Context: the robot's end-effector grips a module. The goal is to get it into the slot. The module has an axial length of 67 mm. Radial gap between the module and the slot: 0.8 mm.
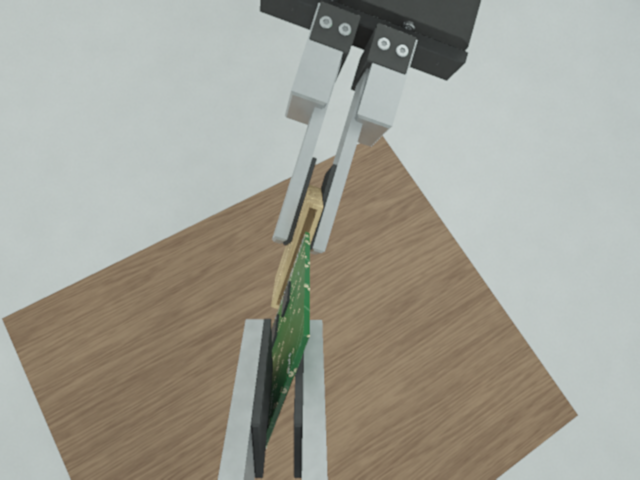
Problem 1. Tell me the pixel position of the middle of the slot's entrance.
(296, 258)
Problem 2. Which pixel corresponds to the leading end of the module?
(290, 280)
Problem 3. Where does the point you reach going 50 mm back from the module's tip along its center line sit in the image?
(284, 361)
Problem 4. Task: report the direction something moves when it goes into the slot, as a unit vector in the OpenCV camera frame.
[-0.02, -0.33, 0.95]
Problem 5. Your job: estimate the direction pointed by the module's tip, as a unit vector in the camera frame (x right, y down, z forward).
[-0.02, -0.38, 0.93]
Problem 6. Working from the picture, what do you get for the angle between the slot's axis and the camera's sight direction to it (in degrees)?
21°
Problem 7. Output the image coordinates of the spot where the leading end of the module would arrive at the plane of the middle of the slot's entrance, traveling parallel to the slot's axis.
(291, 271)
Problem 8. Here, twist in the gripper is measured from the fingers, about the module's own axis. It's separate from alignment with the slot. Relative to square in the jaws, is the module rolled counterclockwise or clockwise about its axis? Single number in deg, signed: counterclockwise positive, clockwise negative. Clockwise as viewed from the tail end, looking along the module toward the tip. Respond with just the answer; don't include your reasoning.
-18
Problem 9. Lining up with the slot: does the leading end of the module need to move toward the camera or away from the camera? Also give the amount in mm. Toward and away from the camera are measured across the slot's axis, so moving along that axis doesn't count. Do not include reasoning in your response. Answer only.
Toward, 5.5 mm
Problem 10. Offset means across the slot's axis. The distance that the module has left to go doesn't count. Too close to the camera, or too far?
Too far.
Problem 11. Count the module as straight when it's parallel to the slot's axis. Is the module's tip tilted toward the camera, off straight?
Yes.
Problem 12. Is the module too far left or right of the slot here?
left
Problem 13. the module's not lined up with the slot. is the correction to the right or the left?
to the right
